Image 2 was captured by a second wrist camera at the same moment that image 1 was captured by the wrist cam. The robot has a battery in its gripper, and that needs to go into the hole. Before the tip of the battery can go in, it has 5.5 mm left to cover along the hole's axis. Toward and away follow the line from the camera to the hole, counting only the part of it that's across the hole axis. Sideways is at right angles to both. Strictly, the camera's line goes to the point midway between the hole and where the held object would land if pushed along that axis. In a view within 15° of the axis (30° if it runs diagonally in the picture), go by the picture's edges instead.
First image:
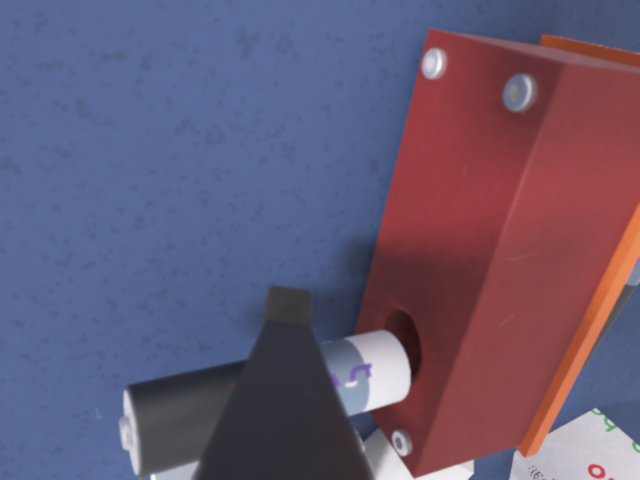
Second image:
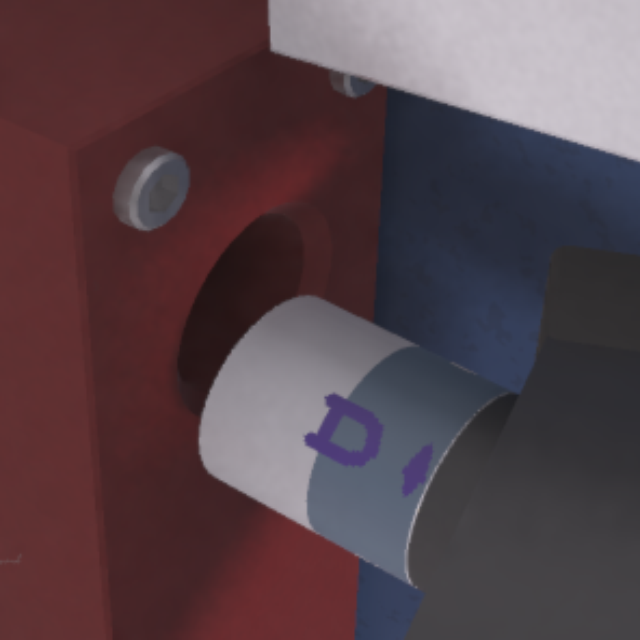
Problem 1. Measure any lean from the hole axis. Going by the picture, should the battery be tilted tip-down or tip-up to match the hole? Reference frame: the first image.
tip-down
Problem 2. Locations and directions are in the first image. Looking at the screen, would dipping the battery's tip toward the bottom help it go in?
Yes
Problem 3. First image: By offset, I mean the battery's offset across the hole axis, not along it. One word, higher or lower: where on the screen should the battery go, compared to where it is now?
higher
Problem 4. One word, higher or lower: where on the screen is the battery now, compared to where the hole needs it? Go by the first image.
lower
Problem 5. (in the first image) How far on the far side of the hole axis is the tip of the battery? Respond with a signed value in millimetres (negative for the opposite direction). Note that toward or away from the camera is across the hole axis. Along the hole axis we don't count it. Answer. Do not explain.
-4.5
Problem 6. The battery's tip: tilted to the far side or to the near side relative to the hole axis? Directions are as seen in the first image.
far side
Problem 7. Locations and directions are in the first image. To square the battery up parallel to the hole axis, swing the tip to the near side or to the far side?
near side
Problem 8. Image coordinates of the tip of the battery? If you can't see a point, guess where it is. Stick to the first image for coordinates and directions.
[389, 365]
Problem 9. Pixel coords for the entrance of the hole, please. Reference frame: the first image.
[396, 344]
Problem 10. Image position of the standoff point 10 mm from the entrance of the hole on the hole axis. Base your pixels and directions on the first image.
[356, 351]
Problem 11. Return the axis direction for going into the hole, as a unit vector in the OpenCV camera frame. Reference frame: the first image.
[0.90, -0.06, 0.44]
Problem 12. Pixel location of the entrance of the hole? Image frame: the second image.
[259, 310]
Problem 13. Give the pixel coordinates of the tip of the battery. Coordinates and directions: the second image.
[267, 385]
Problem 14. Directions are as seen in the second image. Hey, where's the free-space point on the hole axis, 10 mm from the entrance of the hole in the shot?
[368, 359]
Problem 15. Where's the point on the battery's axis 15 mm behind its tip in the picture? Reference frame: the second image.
[437, 473]
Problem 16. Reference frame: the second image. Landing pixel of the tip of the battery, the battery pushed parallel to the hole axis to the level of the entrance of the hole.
[206, 355]
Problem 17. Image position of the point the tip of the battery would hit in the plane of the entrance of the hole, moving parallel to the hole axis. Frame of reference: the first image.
[411, 360]
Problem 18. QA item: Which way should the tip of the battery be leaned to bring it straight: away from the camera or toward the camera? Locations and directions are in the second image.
The tip should be leaned 2.5° toward the camera.
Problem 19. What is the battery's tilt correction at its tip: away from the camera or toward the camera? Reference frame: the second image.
The tip needs 2.5° toward the camera.
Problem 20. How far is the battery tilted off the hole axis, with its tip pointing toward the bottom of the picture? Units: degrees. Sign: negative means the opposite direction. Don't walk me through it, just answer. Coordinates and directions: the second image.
-1.7
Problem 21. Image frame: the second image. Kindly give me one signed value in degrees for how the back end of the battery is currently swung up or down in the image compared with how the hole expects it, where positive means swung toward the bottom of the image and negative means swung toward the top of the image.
+1.7°
